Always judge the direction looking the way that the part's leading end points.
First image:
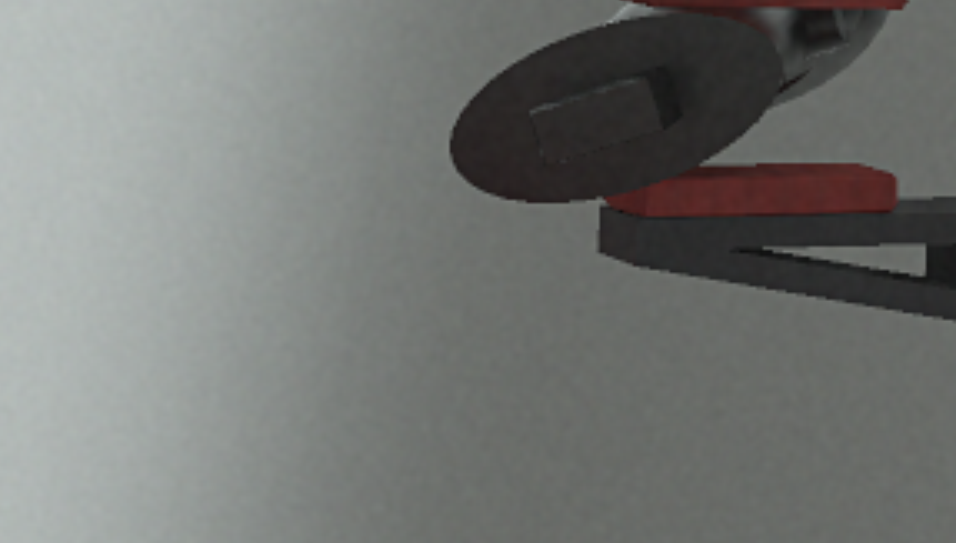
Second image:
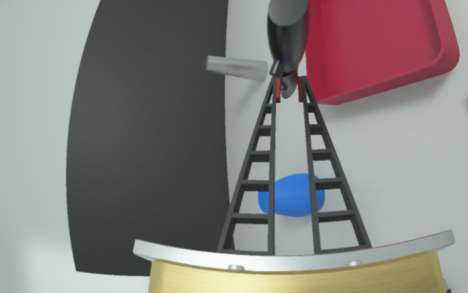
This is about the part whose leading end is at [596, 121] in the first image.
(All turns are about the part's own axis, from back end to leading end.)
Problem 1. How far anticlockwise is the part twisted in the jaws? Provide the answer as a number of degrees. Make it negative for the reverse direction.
-21
